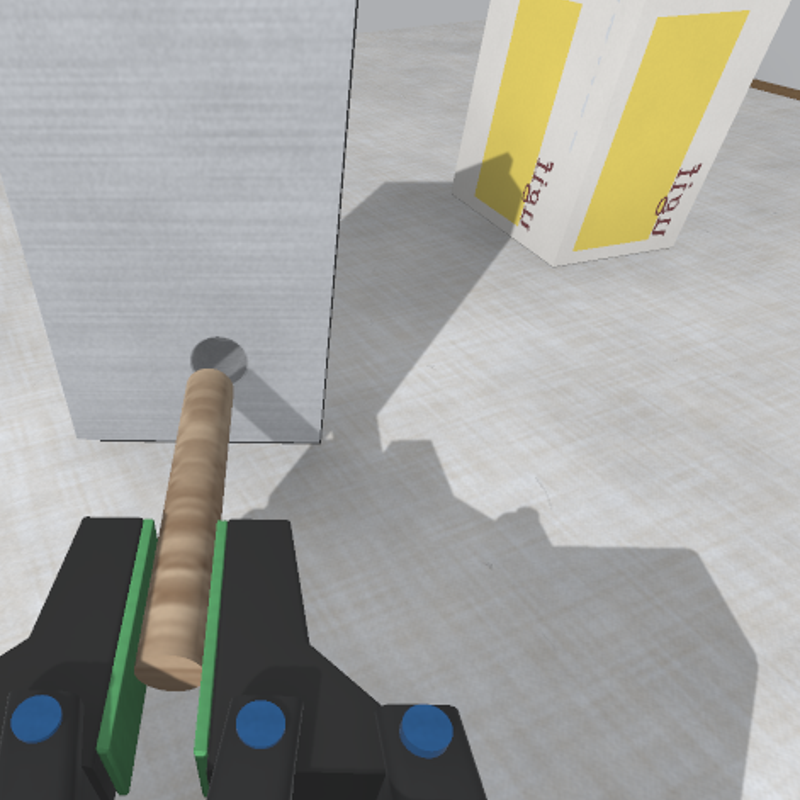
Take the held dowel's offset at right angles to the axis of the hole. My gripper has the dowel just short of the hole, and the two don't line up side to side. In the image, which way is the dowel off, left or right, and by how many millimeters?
Left, 1 mm
